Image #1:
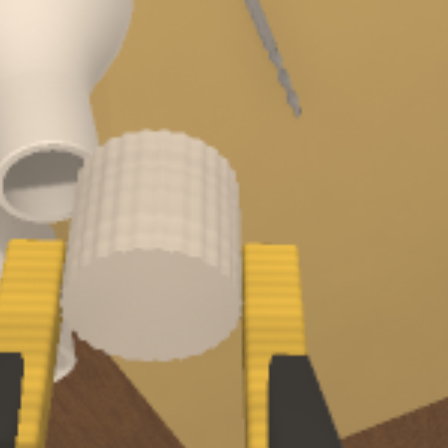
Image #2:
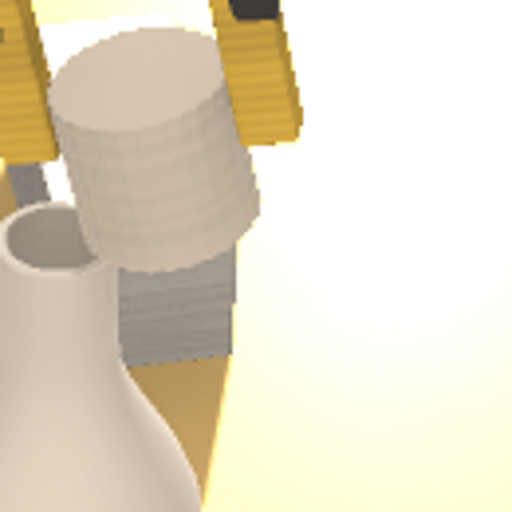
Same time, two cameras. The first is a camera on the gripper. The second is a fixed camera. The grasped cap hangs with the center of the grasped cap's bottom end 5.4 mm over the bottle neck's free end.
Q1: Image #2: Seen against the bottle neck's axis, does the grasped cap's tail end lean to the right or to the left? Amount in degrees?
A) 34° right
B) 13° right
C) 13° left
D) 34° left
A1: C

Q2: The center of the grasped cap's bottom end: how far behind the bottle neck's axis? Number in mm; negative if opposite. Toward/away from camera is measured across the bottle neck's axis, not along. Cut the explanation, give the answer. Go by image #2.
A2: -2

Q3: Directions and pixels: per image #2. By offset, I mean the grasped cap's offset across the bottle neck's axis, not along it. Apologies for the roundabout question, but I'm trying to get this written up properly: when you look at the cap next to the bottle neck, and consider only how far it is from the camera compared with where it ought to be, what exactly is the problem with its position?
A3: It's too close to the camera

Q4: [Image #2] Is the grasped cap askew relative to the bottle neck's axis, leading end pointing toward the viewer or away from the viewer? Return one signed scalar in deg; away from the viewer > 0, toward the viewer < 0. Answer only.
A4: -2
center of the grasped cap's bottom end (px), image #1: (158, 191)
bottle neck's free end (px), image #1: (50, 184)
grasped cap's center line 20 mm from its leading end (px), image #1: (153, 291)
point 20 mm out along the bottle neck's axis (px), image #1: (66, 282)
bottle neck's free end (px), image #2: (56, 238)
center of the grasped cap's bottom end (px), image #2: (172, 216)
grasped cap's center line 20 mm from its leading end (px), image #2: (142, 96)
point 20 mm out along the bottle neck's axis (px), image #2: (56, 120)
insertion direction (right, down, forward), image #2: [-0.04, 0.82, 0.58]
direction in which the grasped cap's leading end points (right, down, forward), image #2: [0.18, 0.82, 0.54]
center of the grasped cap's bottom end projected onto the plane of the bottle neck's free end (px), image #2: (171, 247)
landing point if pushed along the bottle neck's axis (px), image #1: (152, 167)
